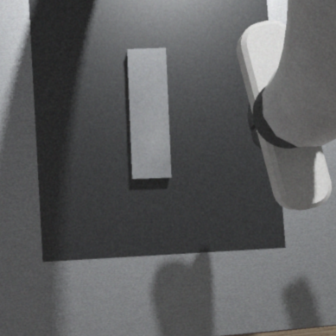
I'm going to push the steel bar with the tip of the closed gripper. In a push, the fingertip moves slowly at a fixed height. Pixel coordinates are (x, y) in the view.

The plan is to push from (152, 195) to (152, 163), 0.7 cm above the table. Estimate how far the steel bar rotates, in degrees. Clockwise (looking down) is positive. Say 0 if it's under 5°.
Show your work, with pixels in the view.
In the view, it goes mostly up.
The center of mass is at (148, 114).
The push's line passes through the center of mass.
Pushing up, through the center of mass, slides it with almost no turn.
Answer: 0
